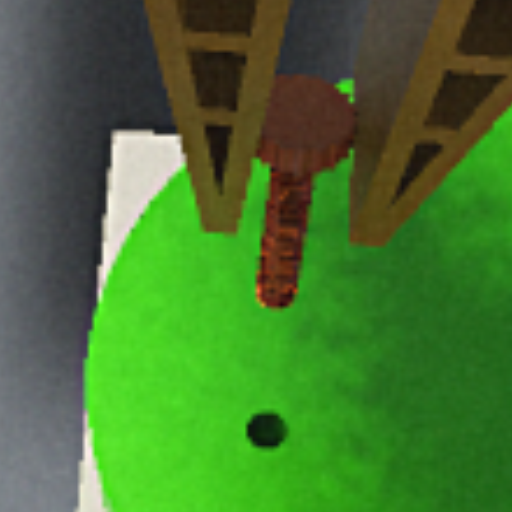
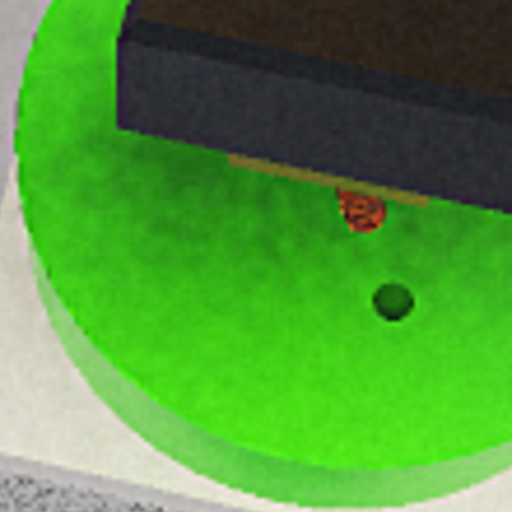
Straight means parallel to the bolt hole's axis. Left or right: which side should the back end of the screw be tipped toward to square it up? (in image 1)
Left
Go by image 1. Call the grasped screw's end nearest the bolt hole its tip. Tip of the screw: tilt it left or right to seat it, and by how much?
Right by 4°
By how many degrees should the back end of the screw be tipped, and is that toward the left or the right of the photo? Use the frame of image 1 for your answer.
4°, toward the left.
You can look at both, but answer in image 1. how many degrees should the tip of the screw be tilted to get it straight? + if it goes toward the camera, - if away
-16°
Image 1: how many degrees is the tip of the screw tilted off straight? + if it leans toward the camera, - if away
+16°
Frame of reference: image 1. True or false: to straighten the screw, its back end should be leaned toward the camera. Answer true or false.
true
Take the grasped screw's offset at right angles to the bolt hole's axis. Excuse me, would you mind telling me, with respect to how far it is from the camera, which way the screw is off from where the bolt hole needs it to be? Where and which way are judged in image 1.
Too far from the camera
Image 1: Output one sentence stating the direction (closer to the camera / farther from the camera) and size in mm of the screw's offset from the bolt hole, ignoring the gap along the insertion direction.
The screw is 5.3 mm farther from the camera.
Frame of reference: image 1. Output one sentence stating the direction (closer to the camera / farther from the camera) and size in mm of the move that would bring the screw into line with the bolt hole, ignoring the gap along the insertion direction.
Move it 5.3 mm closer to the camera.
